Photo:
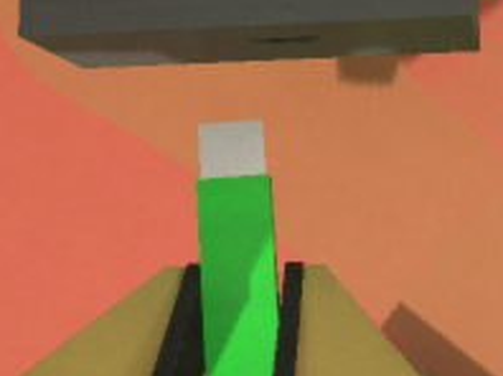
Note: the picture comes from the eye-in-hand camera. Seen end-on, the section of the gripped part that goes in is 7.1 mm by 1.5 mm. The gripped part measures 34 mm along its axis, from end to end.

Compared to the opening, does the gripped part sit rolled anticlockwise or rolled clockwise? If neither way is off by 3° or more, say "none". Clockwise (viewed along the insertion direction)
Clockwise

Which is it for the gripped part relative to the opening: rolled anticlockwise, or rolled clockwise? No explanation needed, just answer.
Clockwise

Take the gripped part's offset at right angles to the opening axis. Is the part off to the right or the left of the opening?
It's off to the left.

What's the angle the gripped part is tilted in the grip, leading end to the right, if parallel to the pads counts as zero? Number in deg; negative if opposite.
-4

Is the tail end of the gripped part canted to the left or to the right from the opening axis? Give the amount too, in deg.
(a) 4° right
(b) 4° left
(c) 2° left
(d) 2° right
a

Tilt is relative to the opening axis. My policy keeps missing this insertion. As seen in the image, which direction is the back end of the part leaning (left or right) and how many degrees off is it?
Right, 4 degrees
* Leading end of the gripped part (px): x=230, y=122
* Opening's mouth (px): x=287, y=40
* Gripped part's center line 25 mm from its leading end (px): x=244, y=352
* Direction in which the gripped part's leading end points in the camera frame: [-0.08, -0.97, 0.21]
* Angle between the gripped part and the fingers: 65°
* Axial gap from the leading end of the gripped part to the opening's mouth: 9.6 mm
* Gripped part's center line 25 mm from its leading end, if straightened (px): x=229, y=353
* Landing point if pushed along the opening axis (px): x=231, y=37
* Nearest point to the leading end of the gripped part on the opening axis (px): x=288, y=123
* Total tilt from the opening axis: 4°
